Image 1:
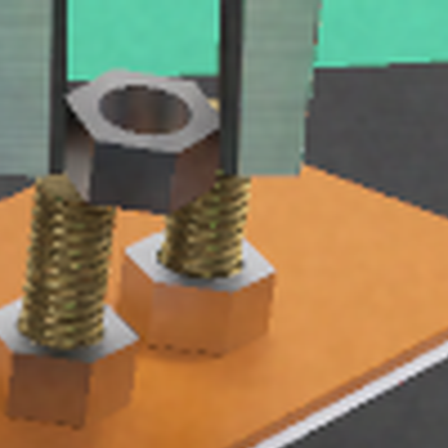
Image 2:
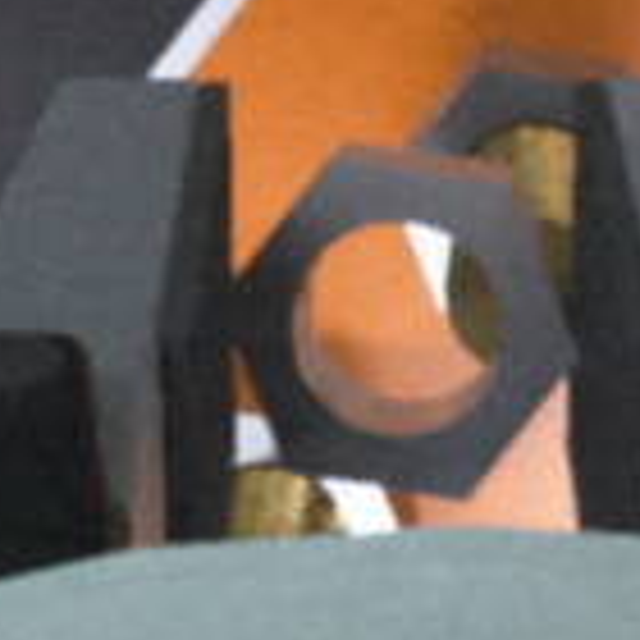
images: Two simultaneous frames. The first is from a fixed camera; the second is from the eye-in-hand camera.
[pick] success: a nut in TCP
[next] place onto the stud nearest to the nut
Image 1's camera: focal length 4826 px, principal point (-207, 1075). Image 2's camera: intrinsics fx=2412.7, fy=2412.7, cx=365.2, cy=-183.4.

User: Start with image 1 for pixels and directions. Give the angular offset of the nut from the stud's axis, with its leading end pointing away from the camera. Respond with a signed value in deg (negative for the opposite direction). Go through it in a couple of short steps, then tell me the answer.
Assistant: If it were straight, the nut would be seen about 67° from end-on
It's seen about 59° from end-on
Its tail end leans 67 - 59 = 8° towards the camera, so its leading end points away from the camera
Final answer: +8
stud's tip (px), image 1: (77, 181)
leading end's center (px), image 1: (135, 175)
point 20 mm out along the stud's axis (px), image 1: (96, 15)
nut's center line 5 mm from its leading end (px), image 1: (140, 137)
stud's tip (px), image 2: (531, 296)
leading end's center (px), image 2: (410, 300)
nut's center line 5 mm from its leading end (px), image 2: (402, 316)
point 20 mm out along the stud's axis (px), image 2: (524, 430)
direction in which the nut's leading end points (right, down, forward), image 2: [0.10, 0.03, 0.99]
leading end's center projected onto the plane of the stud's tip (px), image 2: (412, 292)
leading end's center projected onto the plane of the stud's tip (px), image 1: (133, 186)
